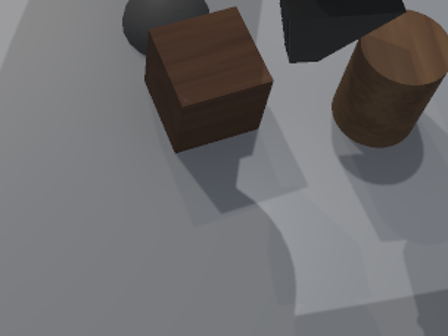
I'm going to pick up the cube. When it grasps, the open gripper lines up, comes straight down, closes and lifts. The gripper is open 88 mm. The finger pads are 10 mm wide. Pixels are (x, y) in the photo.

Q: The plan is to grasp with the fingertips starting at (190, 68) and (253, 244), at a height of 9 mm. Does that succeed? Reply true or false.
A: false
